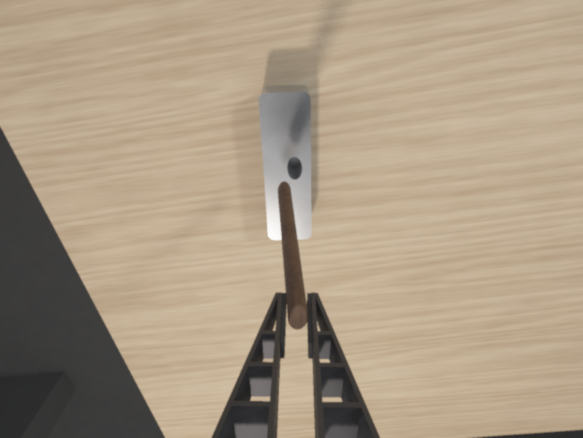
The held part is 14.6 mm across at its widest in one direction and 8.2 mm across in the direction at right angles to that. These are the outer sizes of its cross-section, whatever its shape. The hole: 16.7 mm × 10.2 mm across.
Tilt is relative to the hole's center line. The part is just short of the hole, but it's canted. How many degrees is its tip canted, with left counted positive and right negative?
+5°

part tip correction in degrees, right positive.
5

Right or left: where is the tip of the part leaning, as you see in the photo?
left

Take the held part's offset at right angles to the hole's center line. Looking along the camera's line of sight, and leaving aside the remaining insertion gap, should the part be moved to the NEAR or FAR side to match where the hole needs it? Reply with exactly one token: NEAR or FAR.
NEAR

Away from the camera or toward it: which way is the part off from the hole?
away

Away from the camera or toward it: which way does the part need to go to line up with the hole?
toward

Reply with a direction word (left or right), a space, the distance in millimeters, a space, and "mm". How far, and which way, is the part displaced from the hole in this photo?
left 5.9 mm

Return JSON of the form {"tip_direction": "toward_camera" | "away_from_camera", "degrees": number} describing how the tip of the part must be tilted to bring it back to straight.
{"tip_direction": "away_from_camera", "degrees": 6}
